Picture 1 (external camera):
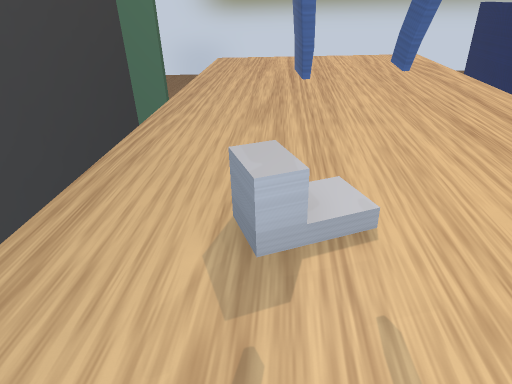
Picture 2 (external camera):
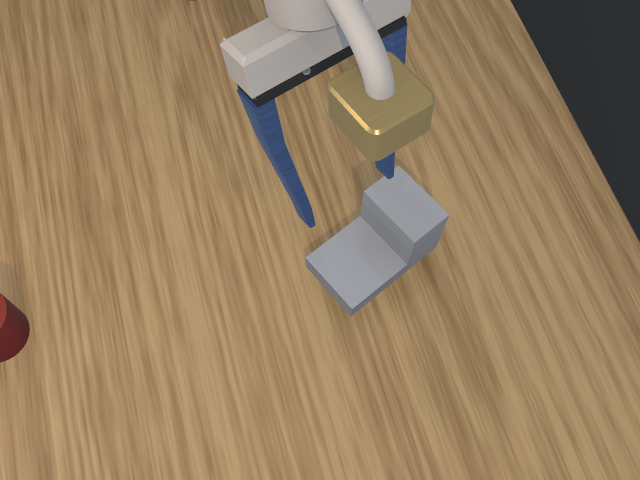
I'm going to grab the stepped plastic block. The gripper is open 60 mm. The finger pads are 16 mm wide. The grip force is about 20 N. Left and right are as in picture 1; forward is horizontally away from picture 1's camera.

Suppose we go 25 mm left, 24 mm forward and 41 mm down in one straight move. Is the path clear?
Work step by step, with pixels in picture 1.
Path of the gripper's tip: [352, 69] to [303, 123]
Height above the table: 113 mm to 72 mm
Nothing is in the way.
Answer: Yes
